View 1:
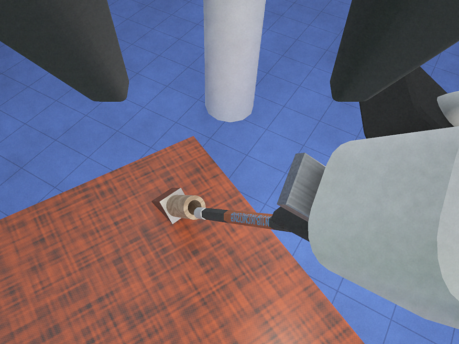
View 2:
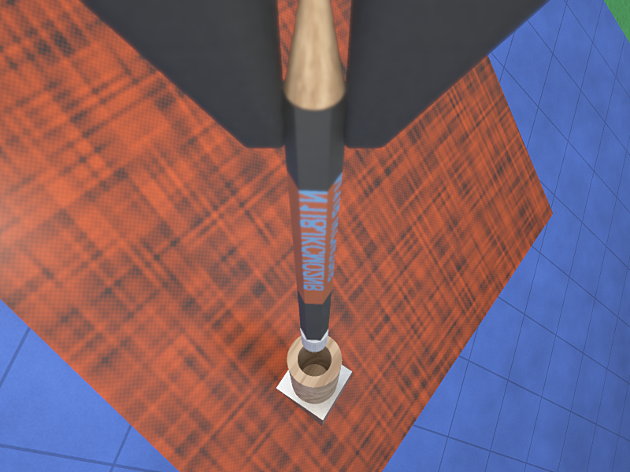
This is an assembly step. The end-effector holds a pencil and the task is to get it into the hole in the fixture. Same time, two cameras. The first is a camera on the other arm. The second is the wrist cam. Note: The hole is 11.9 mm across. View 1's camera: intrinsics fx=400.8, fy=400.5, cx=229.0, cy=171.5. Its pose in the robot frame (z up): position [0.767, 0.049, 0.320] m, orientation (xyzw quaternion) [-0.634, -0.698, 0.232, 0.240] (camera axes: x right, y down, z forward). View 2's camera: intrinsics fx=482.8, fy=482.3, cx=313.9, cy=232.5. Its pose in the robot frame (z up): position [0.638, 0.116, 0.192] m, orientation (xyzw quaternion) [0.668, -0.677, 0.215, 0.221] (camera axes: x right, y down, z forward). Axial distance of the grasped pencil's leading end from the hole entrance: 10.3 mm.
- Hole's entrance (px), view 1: [194, 207]
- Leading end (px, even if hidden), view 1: [198, 212]
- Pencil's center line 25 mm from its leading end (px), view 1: [213, 214]
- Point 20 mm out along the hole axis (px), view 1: [206, 208]
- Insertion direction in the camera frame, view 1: [-0.50, 0.04, 0.87]
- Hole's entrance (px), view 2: [314, 359]
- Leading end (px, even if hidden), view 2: [314, 339]
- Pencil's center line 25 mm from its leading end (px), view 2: [314, 316]
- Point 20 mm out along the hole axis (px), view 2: [314, 343]
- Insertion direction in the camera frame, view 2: [0.00, 0.47, 0.88]
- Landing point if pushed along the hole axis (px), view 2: [314, 347]
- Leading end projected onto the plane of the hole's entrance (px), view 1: [192, 212]

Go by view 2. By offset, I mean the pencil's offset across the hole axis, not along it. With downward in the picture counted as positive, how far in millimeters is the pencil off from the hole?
-4 mm

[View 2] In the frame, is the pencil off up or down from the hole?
up

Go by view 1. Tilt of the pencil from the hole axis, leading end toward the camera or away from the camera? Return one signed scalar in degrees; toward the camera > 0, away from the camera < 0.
0
